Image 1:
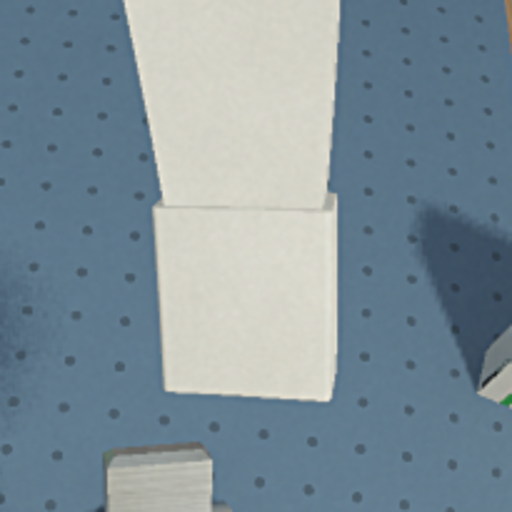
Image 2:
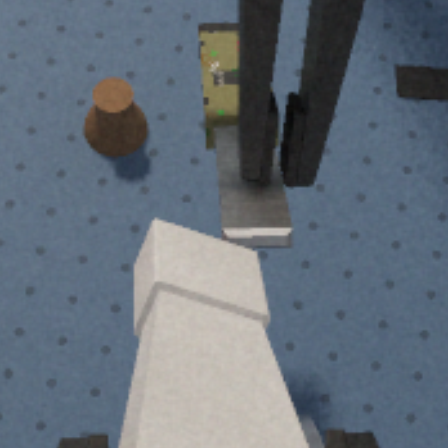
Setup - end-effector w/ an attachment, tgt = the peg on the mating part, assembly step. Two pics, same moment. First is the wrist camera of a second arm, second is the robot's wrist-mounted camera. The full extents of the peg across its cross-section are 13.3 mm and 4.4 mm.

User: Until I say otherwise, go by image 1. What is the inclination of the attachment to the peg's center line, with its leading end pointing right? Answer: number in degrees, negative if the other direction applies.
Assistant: 2
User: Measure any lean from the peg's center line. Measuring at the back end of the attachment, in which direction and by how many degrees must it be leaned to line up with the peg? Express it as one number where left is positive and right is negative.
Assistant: -2°
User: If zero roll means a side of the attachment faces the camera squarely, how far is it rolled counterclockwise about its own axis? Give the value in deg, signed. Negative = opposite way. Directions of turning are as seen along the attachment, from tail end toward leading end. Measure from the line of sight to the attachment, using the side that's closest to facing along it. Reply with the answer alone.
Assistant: -8
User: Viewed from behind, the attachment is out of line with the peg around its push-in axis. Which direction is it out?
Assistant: Clockwise
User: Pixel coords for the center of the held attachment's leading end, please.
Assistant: (251, 379)
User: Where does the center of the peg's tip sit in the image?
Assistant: (157, 448)
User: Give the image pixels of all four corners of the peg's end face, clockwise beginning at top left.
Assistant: (111, 448), (198, 441), (202, 449), (114, 456)
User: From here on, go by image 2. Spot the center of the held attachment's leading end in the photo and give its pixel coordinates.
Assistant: (195, 259)
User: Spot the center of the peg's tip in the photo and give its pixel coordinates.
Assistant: (257, 241)
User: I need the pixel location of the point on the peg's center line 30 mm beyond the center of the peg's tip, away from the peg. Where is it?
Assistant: (268, 322)
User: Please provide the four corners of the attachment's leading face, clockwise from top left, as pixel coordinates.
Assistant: (153, 217), (258, 251), (235, 301), (132, 268)
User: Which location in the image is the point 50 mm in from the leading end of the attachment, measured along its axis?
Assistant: (210, 429)
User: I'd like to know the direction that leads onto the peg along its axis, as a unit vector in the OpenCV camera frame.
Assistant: [0.08, -0.62, 0.78]
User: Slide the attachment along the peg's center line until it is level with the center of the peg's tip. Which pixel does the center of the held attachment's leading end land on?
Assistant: (195, 238)
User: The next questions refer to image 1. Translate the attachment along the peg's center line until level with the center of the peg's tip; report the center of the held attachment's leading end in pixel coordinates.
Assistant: (249, 445)
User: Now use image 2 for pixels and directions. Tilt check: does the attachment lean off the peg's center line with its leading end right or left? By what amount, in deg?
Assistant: Left, 2 degrees
